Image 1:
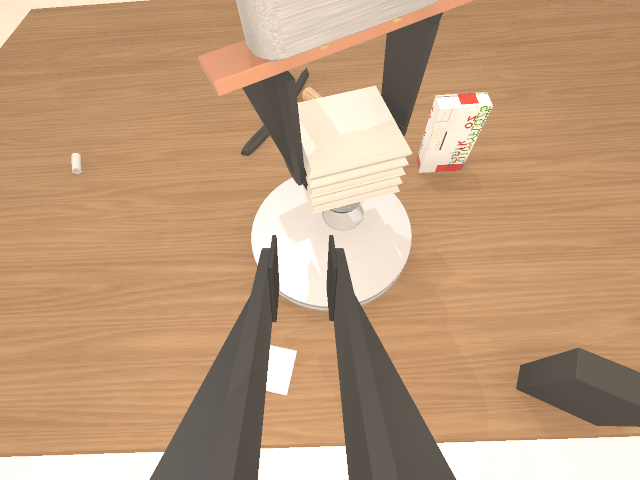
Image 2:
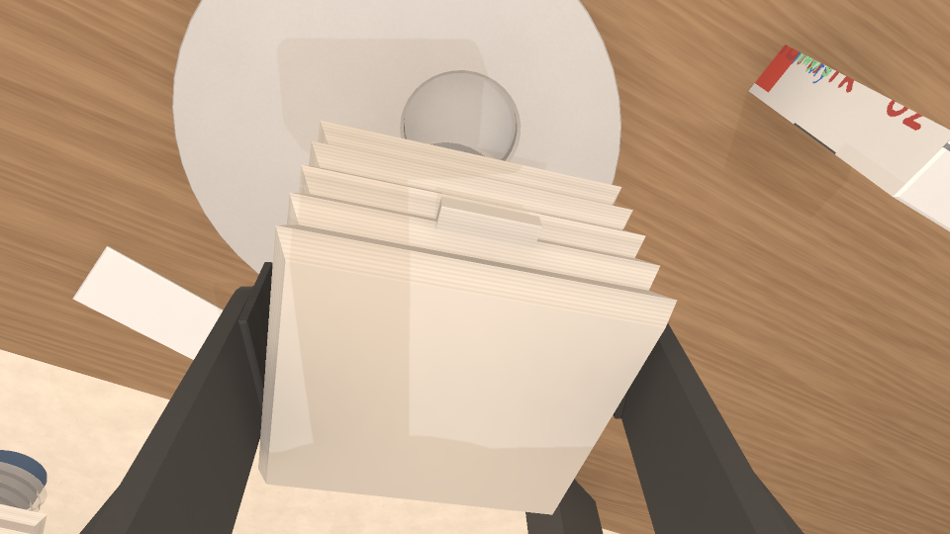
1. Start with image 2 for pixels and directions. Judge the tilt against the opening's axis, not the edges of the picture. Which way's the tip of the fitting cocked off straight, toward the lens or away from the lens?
Toward
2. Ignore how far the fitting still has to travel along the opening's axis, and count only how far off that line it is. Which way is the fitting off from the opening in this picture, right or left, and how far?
Left, 5 mm
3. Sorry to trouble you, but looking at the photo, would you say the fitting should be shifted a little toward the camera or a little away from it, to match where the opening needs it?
toward
